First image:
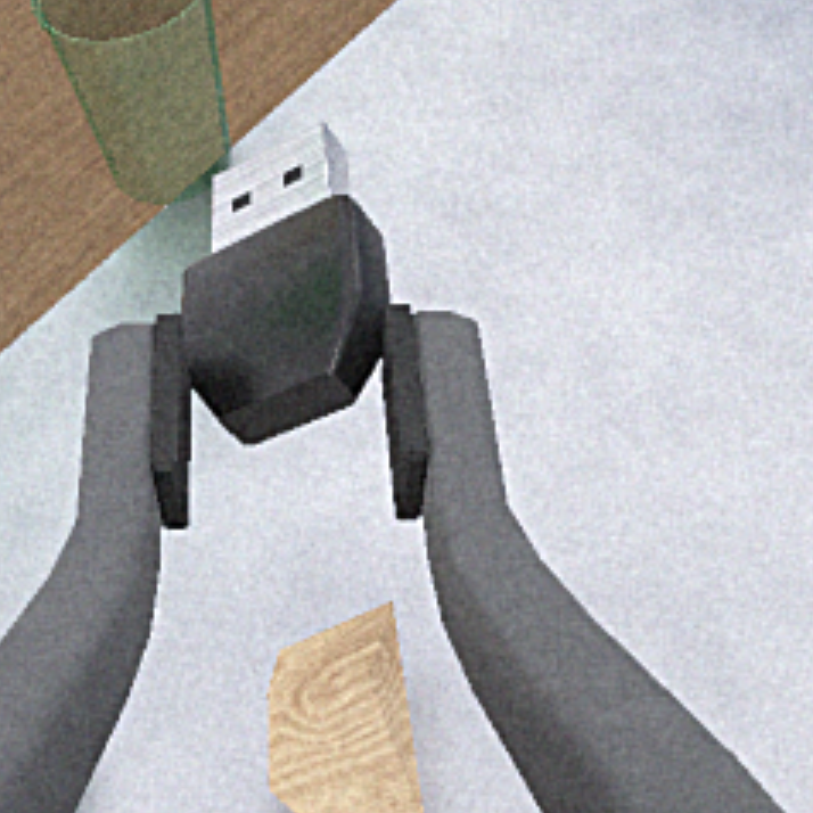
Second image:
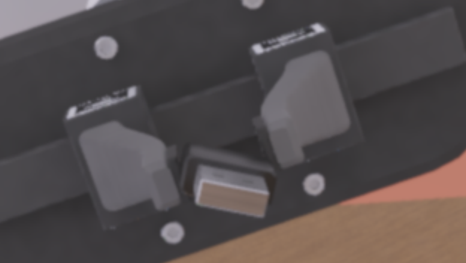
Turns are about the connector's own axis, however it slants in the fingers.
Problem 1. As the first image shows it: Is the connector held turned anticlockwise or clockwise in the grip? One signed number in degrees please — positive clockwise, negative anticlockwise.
-30.6

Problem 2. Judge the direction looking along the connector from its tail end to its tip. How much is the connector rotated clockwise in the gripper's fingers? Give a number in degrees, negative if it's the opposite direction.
-30.6

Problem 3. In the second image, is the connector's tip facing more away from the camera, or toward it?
toward

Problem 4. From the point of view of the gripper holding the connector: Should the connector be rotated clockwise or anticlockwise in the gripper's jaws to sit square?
clockwise
